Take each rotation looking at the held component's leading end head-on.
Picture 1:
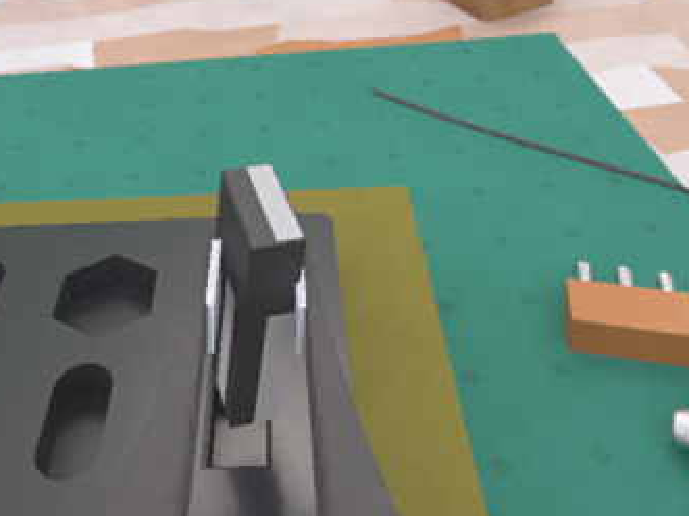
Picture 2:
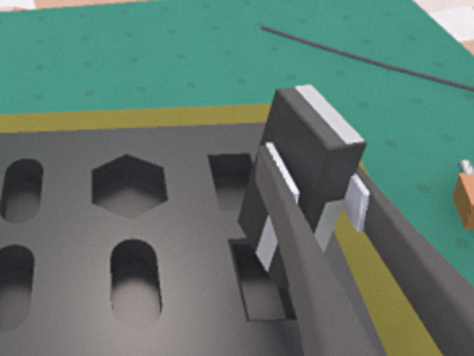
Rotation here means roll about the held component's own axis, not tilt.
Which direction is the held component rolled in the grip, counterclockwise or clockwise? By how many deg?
16° clockwise
